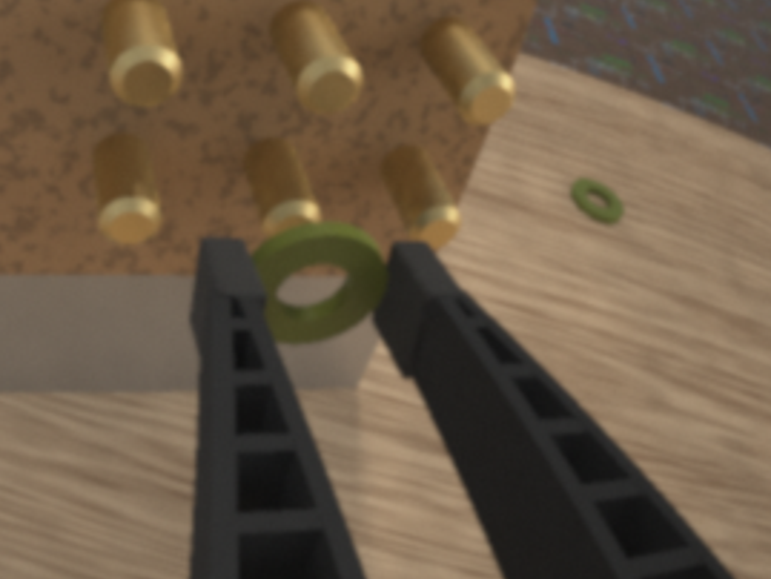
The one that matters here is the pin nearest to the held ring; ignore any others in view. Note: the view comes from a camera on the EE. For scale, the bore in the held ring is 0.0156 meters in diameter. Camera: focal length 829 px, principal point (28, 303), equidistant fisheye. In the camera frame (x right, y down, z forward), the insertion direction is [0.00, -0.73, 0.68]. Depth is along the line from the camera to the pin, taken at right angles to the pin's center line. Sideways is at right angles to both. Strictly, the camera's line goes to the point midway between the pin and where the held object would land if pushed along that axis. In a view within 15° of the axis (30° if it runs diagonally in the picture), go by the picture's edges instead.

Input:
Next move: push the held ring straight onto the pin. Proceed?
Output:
Yes. It's lined up and straight, so slide it straight on.
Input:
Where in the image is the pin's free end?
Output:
(294, 230)
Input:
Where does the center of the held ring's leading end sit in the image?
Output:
(309, 278)
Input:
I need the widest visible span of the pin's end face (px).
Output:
42 px
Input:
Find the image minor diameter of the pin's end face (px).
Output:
30 px
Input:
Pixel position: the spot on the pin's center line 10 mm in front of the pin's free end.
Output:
(305, 263)
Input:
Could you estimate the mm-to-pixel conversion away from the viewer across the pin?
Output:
3.4
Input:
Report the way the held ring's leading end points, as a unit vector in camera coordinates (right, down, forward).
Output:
[0.00, -0.73, 0.69]
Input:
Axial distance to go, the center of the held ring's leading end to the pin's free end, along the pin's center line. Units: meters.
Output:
0.014 m
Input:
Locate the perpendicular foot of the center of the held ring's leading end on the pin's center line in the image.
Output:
(309, 277)
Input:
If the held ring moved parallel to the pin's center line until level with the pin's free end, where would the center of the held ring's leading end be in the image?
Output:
(294, 231)
